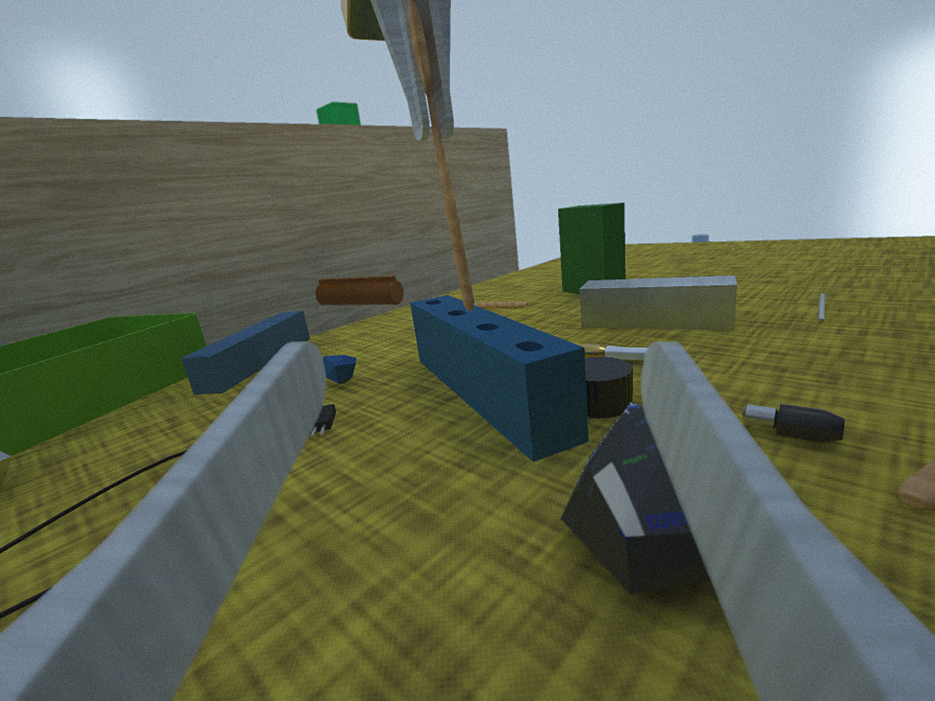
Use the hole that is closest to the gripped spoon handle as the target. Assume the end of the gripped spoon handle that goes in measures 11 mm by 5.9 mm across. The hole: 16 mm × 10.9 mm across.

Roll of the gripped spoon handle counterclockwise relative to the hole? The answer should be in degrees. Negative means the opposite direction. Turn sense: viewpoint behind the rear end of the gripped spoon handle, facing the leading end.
-25
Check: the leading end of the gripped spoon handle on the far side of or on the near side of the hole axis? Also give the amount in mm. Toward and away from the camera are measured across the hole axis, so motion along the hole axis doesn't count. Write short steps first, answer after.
Leading end at (470, 309), hole at (487, 326)
Gap along the axis ≈ 12.1 mm
Pushed straight in, it lands at (472, 330)
Its miss has a component of 1.4 px to the near side
Scale that way ≈ 0.48 px/mm
Offset = 1.4 / 0.48 = 2.9 mm
=> near side, 2.9 mm
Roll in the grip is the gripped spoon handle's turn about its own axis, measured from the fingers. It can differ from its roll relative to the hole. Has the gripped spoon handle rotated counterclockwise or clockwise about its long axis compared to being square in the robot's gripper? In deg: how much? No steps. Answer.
clockwise, 25 degrees
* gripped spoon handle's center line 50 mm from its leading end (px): (452, 217)
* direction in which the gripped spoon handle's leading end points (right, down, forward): [0.18, 0.92, 0.34]
